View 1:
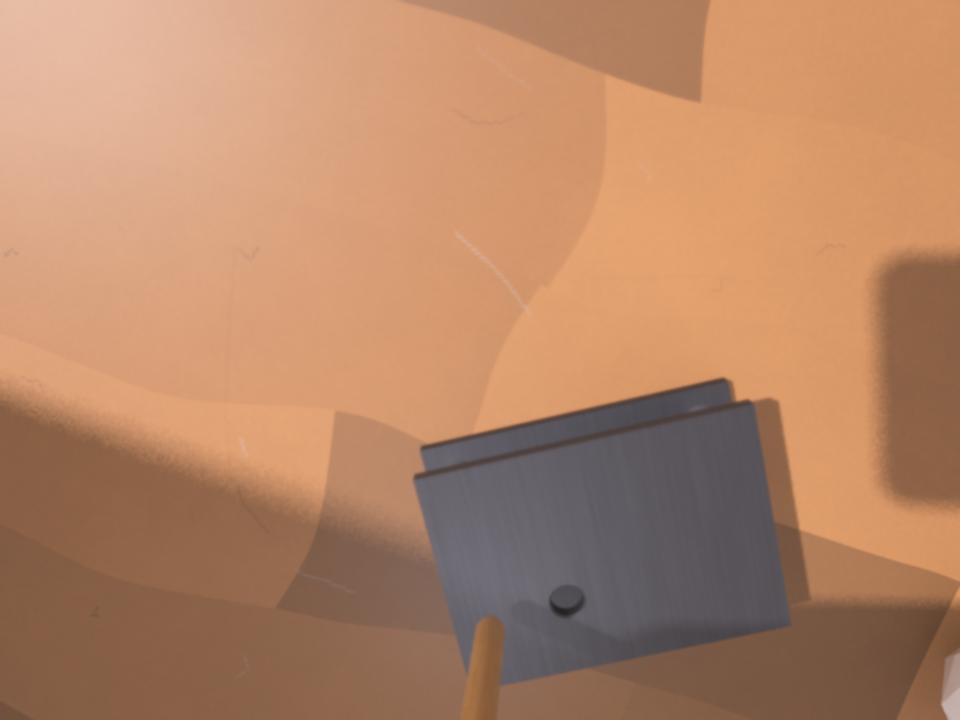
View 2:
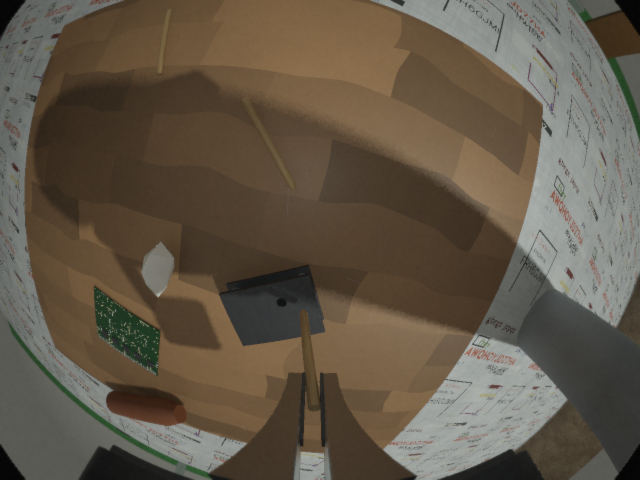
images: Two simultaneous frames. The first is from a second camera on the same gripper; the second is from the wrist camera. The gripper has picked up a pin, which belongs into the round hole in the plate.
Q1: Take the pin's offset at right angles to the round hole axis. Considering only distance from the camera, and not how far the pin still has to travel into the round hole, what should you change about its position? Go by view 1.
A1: Move it farther from the camera
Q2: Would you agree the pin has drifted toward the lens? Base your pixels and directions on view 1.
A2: Yes
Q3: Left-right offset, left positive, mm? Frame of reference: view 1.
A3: 12.0 mm
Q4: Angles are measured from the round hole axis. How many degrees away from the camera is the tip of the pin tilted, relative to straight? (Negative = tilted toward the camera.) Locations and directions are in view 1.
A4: 3°
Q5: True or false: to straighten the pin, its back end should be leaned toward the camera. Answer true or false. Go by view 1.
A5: false
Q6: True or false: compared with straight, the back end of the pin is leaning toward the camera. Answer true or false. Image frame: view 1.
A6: true
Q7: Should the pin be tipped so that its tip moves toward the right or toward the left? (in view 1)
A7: Its tip should move toward the left.
